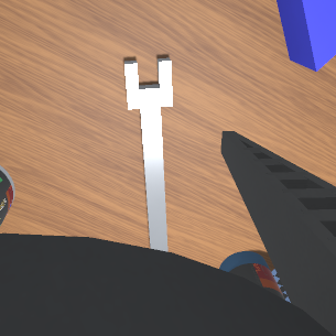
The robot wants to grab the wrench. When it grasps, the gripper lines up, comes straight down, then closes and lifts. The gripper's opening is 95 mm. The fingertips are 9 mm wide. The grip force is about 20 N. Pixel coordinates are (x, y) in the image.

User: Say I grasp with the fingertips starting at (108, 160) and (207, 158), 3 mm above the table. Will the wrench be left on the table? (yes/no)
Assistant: no
